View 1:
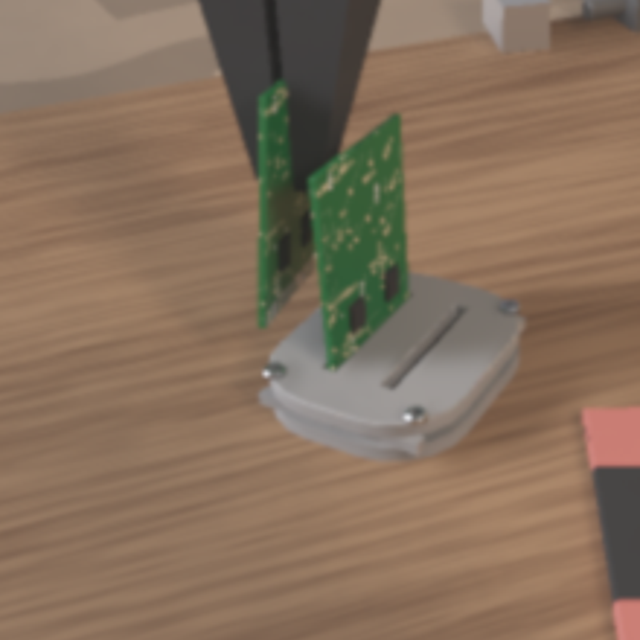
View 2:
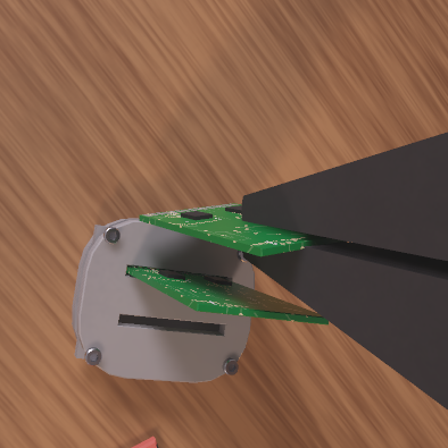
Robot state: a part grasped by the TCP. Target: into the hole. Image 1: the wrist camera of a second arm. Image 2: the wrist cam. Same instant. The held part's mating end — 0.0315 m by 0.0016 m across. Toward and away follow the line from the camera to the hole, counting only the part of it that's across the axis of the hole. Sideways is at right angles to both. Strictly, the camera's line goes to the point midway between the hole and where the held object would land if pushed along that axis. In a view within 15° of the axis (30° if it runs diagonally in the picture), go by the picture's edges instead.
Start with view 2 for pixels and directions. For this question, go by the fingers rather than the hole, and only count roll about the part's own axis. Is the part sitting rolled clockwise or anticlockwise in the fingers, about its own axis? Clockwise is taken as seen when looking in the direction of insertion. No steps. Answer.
Anticlockwise

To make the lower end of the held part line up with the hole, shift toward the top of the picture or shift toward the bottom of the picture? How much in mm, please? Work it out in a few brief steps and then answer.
Tip at (188, 211), hole at (173, 325)
Gap along the axis ≈ 4.0 mm
Pushed straight in, it lands at (182, 210)
Its miss has a component of 109.5 px toward the top of the picture
Scale that way ≈ 3.52 px/mm
Offset = 109.5 / 3.52 = 31.1 mm
=> Down, 31.1 mm

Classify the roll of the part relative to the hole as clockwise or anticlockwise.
Anticlockwise

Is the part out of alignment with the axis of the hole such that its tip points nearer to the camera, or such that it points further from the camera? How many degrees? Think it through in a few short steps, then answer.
If it were straight, the part would be seen about 25° from end-on
It's seen about 34° from end-on
Its tail end leans 34 - 25 = 9° further from the camera, so its tip points nearer to the camera
=> Nearer, 9°
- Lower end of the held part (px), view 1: (288, 297)
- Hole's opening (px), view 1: (426, 344)
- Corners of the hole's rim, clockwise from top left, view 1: (456, 303), (468, 307), (393, 389), (379, 385)
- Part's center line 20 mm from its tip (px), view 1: (289, 211)
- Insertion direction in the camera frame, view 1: [0.03, 0.80, 0.59]
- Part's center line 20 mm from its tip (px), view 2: (233, 221)
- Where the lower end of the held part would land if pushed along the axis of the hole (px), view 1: (290, 312)

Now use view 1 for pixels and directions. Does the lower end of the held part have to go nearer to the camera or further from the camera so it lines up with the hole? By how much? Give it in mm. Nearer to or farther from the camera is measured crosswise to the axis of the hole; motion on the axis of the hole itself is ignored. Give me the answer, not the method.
Nearer, 16.2 mm

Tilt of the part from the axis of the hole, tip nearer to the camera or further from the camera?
Nearer

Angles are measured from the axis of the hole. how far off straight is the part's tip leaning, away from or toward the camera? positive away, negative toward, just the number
-6°
